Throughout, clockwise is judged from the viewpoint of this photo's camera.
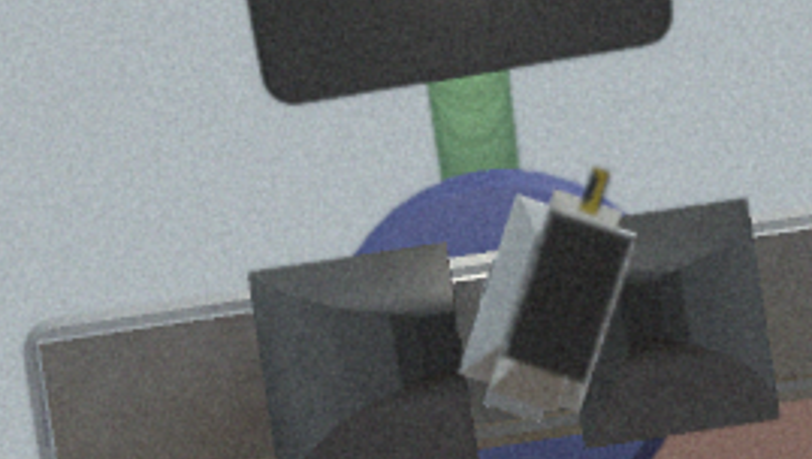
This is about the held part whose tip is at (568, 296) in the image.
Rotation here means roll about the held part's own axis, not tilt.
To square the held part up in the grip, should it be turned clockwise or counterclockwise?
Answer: Counterclockwise
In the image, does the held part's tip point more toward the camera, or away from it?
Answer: Toward
